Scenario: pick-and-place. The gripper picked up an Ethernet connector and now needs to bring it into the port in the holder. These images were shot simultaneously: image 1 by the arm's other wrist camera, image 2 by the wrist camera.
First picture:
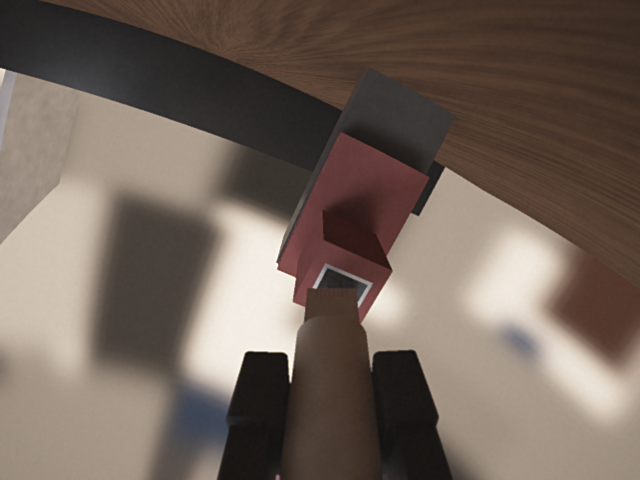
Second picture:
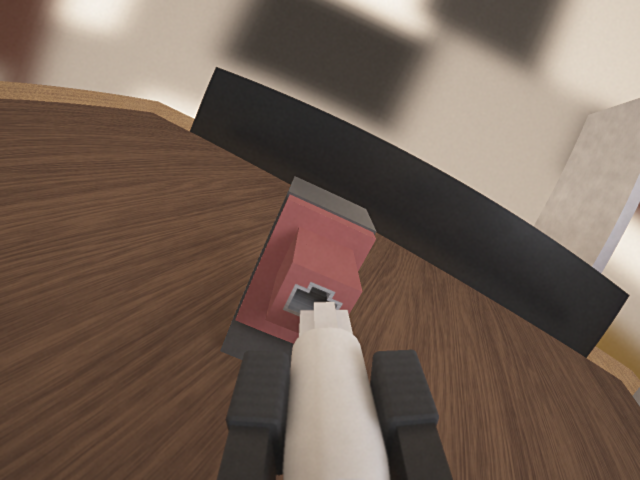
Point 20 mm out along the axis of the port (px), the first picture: [347, 330]
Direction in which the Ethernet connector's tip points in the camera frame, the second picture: [-0.03, -0.26, 0.97]
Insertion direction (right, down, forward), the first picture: [0.00, -0.34, 0.94]
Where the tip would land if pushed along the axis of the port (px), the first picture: [330, 286]

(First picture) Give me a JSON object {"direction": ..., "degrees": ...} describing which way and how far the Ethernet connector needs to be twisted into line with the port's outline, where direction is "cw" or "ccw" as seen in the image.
{"direction": "cw", "degrees": 25.2}

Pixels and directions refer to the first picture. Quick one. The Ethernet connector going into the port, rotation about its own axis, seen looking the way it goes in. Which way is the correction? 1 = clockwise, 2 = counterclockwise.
1

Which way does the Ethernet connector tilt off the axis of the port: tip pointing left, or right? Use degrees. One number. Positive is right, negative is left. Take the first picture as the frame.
2.2

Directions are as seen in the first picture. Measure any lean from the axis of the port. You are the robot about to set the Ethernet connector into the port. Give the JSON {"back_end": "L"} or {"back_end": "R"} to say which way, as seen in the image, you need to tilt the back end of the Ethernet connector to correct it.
{"back_end": "R"}
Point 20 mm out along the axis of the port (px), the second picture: [310, 352]
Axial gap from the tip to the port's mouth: 6.9 mm
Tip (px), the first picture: [331, 299]

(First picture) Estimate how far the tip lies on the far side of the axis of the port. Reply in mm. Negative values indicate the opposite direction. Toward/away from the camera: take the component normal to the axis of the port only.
-0.6

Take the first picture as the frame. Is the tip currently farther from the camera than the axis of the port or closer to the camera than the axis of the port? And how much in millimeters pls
Closer, 0.6 mm
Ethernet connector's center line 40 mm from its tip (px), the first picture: [331, 441]
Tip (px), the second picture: [323, 321]
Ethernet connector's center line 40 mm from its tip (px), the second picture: [333, 439]

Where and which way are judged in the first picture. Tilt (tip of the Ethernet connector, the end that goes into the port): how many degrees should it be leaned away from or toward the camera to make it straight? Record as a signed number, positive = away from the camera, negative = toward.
5.0°

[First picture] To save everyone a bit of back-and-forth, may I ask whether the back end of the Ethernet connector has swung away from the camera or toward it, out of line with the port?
Away
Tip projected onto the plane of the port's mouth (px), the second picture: [323, 307]
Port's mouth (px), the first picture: [342, 287]
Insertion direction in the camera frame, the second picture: [0.00, -0.34, 0.94]

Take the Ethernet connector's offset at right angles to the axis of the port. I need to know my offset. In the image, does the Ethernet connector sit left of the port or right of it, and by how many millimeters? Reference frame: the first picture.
Left of it, 2.9 mm
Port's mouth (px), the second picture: [312, 306]
